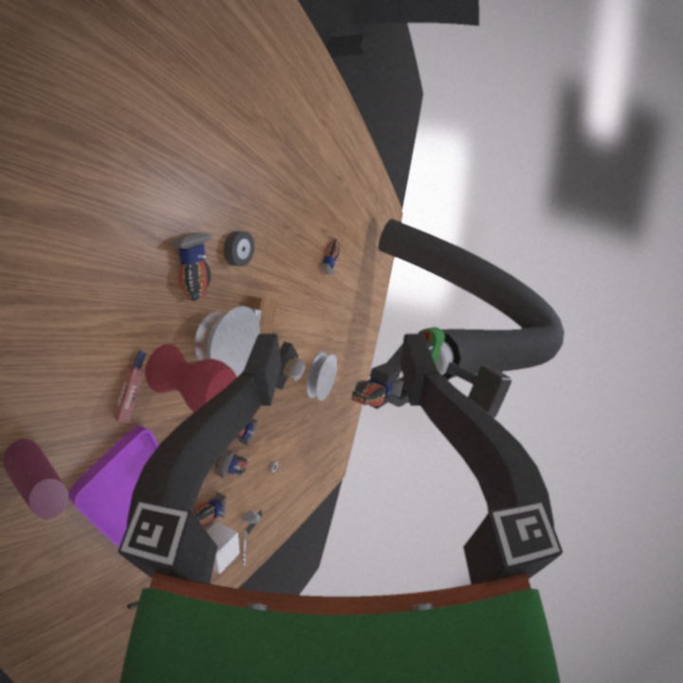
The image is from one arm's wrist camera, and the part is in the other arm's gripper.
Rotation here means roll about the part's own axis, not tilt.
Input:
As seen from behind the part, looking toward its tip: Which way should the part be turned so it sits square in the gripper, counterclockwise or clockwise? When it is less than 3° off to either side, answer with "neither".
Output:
counterclockwise
